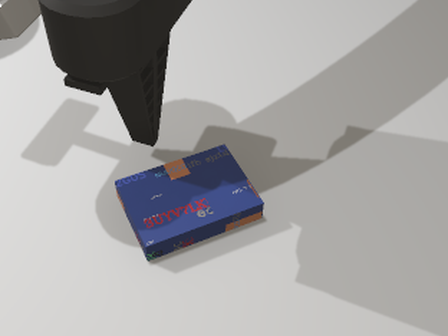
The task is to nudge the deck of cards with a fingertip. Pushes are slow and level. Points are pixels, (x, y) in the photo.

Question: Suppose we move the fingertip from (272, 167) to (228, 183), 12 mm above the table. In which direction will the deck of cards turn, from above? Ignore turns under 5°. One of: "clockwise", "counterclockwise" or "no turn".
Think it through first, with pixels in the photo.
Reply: In the photo, it goes mostly left.
The center of mass is at (188, 199).
The push's line passes through the center of mass.
Pushing left, through the center of mass, slides it with almost no turn.
Answer: no turn
